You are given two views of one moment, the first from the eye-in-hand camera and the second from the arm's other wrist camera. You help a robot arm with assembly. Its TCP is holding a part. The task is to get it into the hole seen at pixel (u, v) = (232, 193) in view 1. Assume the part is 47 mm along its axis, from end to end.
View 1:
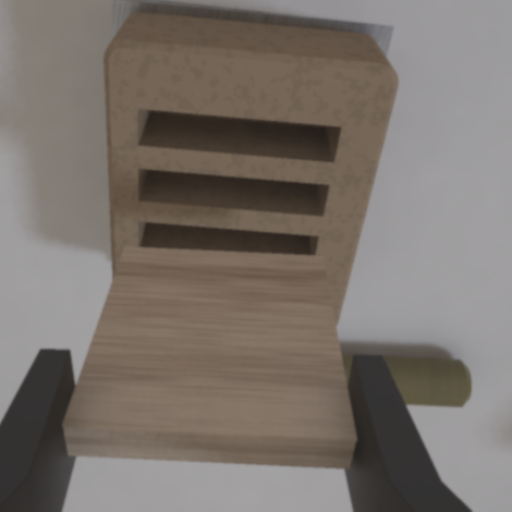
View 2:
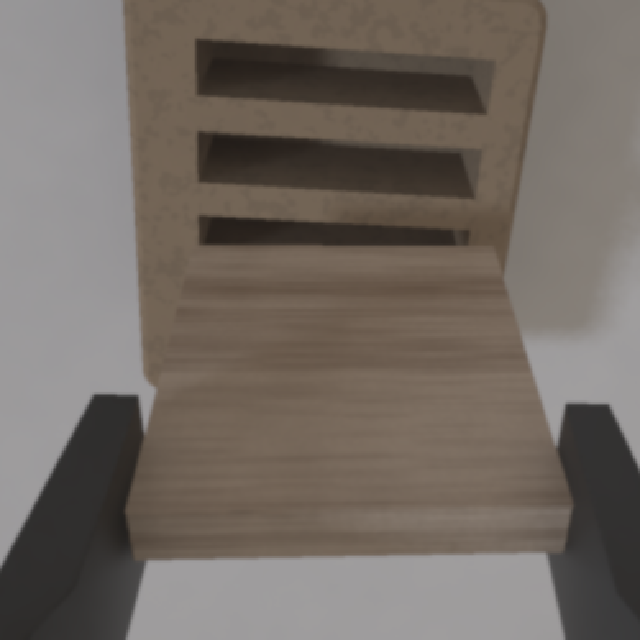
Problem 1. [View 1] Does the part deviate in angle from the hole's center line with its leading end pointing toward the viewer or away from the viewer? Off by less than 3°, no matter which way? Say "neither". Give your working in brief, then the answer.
If it were straight, the part would be seen about 36° from end-on
It's seen about 34° from end-on
Its back end leans 36 - 34 = 2° toward the viewer, so its leading end points away from the viewer
Answer: neither
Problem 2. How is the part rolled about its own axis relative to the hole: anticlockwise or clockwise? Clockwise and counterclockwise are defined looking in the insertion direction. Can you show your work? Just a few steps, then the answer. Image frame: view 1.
Across its leading end, its midline runs from (125, 259) to (321, 268)
Matched to the hole, that would run from (125, 254) to (320, 272)
So it's rolled about 3° anticlockwise
Answer: anticlockwise
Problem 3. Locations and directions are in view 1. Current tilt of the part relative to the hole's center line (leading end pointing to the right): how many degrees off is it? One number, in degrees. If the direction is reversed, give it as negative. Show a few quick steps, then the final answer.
Leading end at (223, 263)
30 mm back along its center line: (215, 364)
If it were straight, that would be at (217, 370)
The difference has a component of 2.3 px to the left
At about 6.03 px/mm, that's 2.3 / 6.03 = 0.4 mm
Its back end leans asin(0.4 / 30) = 1° that way, so its leading end points to the right
Answer: +1
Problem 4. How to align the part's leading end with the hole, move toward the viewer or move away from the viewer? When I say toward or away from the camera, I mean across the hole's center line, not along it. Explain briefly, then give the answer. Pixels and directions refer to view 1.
View 1: leading end at (223, 263), hole at (232, 193)
View 2: leading end at (344, 264), hole at (334, 245)
Let g be the gap along the axis, d the offset away from view 1's camera, and s the offset to the right in view 1
s ≈ -1.4 mm
In view 1 it looks 14.7 mm out along the axis: 0.49 g + 0.87 d + 0.01 s = 14.7
In view 2 it looks 2.6 mm out along the axis: 0.48 g - 0.88 d = 2.6
Solving: g = 17.9 mm, d = 6.8 mm
Answer: toward
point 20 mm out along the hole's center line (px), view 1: (231, 242)
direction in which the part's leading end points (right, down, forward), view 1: [0.03, -0.54, 0.84]
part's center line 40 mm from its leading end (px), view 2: (350, 479)
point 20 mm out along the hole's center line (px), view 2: (333, 314)
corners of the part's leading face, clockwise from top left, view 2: (193, 244), (493, 245), (488, 284), (196, 283)
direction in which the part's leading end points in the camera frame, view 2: [-0.05, -0.51, 0.86]
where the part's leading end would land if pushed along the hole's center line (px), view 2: (344, 207)
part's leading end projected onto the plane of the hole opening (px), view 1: (225, 218)
